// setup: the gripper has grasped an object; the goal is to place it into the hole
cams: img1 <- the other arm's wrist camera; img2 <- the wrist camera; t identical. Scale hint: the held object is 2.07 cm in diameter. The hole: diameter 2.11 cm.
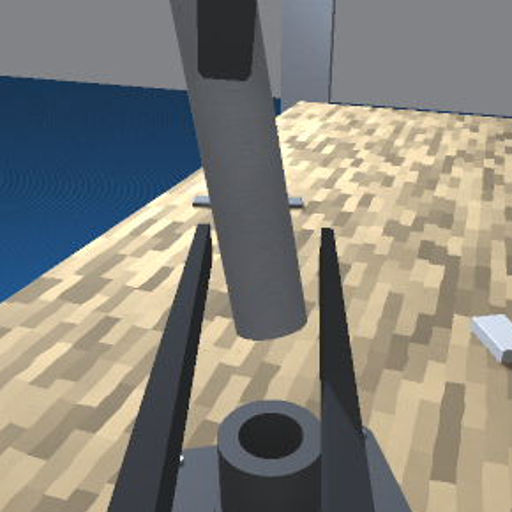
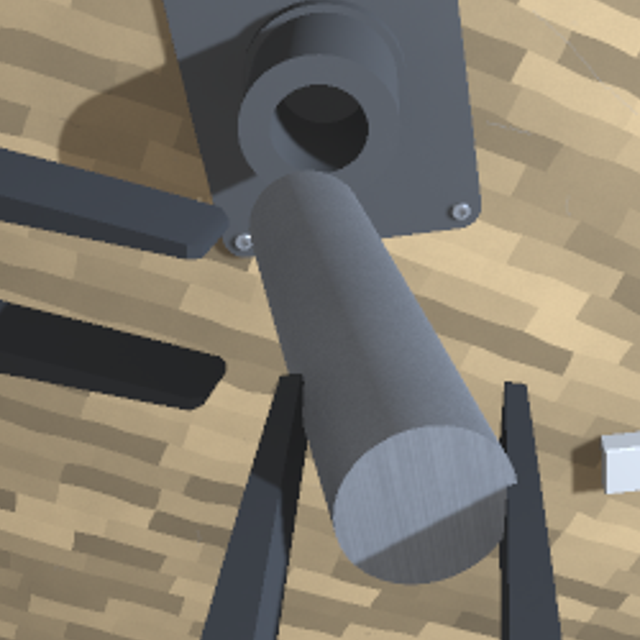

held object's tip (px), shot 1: [271, 324]
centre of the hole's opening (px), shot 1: [270, 434]
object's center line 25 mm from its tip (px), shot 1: [256, 240]
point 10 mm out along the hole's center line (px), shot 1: [271, 410]
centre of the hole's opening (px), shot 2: [319, 129]
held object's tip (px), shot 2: [305, 225]
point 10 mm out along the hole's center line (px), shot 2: [317, 149]
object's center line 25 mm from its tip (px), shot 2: [327, 275]
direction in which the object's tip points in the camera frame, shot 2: [-0.24, -0.53, 0.81]
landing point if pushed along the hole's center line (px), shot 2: [315, 129]
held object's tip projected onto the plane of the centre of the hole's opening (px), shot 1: [271, 436]

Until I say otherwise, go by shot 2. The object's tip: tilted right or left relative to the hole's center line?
left

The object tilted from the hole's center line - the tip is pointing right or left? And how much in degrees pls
10° left

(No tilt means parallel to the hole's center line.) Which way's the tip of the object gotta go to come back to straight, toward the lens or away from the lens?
Toward

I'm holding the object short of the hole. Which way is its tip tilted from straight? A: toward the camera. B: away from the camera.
B
